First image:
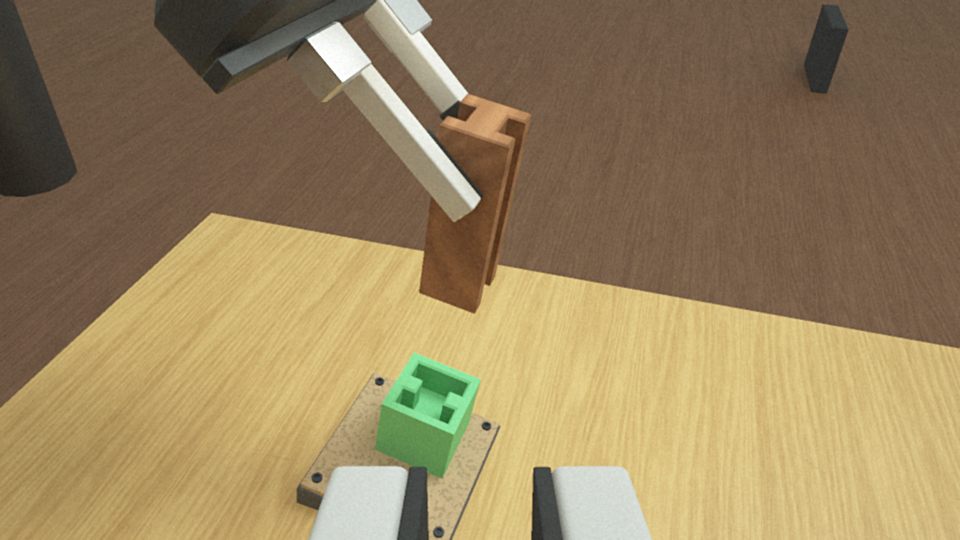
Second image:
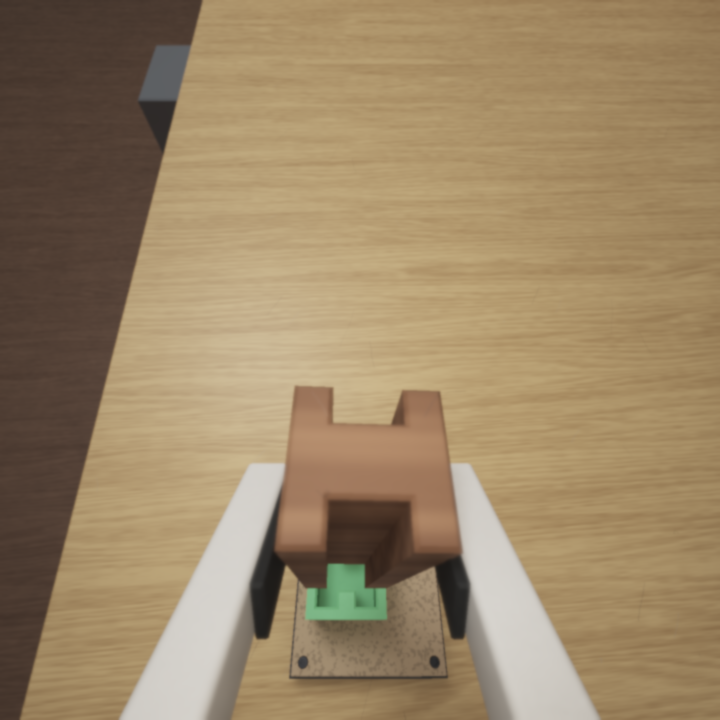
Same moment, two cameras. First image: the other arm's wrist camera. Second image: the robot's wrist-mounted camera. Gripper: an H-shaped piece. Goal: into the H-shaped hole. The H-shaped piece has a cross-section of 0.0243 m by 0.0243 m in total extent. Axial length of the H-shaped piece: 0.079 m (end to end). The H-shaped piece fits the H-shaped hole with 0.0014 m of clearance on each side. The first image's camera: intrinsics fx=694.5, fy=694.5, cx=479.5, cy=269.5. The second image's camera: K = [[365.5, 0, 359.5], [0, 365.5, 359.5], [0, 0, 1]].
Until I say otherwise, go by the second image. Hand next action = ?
Tilt the H-shaped piece's back end 2° left, pivoting on its tip. Then push it straight in.
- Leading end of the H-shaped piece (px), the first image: (457, 286)
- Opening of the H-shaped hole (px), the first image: (432, 391)
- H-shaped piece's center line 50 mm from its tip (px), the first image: (474, 188)
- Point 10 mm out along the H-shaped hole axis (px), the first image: (435, 377)
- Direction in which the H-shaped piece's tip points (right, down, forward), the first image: [-0.15, 0.73, 0.67]
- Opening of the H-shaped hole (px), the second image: (347, 572)
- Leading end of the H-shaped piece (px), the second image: (346, 544)
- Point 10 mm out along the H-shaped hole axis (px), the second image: (347, 569)
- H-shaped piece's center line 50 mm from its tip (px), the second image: (356, 506)
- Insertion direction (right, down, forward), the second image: [-0.03, 0.59, 0.81]
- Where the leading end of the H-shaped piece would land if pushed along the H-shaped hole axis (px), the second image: (346, 570)
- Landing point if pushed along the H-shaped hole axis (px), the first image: (434, 391)
